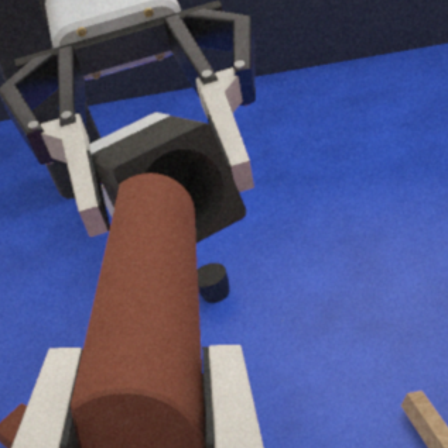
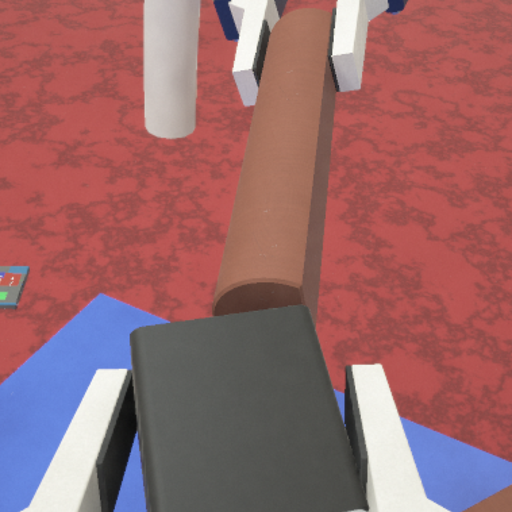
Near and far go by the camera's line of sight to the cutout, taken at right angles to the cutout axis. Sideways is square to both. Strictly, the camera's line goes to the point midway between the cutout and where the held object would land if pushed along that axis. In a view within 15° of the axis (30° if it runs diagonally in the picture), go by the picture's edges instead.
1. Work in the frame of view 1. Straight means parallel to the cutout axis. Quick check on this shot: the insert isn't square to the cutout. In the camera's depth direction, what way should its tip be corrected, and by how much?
Toward the camera, 8°
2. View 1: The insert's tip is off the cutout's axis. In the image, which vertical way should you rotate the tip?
Down
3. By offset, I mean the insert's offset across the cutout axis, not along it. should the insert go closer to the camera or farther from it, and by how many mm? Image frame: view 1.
farther from the camera, 9.2 mm
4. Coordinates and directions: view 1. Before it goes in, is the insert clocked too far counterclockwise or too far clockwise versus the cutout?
clockwise
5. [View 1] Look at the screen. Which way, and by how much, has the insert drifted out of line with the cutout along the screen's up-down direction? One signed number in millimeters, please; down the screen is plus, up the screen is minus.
+13.2 mm
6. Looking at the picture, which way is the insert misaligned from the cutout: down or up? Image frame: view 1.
Down
